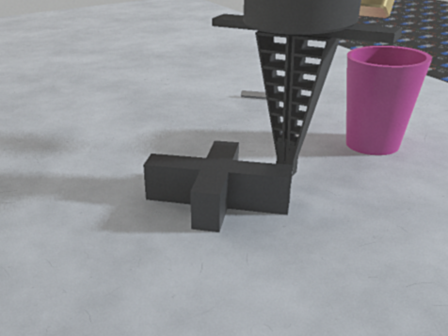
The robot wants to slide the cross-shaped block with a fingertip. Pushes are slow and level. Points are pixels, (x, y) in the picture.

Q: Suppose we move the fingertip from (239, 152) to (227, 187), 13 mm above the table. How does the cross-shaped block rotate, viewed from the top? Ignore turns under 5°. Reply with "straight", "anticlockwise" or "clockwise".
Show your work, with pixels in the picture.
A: In the picture, it goes mostly down.
The center of mass is at (216, 182).
The push's line passes right of the center of mass.
Pushing down, right of the center of mass, turns it clockwise.
Answer: clockwise
